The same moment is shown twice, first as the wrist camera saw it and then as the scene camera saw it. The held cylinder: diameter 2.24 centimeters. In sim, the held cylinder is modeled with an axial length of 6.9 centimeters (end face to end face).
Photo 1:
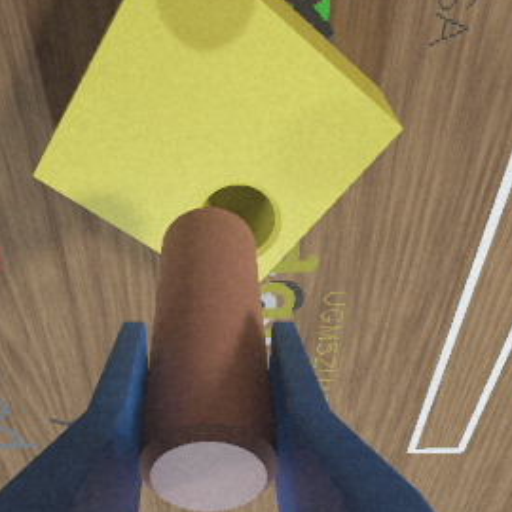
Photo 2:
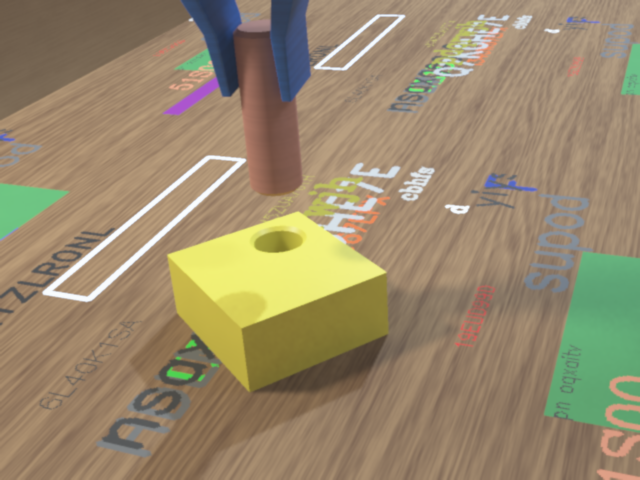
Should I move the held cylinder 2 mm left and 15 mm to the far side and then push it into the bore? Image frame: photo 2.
Yes. It's already straight, so go ahead.
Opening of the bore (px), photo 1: x=237, y=224
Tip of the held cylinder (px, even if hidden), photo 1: x=208, y=246
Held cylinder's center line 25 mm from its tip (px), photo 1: x=208, y=309
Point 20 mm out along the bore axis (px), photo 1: x=239, y=261
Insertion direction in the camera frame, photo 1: [0.00, -0.72, 0.70]
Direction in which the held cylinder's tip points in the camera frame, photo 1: [0.00, -0.72, 0.70]
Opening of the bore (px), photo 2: x=278, y=238
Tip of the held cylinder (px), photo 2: x=277, y=186
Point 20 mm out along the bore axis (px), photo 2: x=274, y=199
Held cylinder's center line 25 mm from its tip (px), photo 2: x=271, y=131
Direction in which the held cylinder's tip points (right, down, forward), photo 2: [0.07, 0.88, 0.47]
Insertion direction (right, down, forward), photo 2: [0.07, 0.88, 0.47]
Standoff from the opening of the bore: 33 mm
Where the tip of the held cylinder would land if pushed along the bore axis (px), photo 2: x=283, y=254
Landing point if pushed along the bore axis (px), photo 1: x=208, y=184
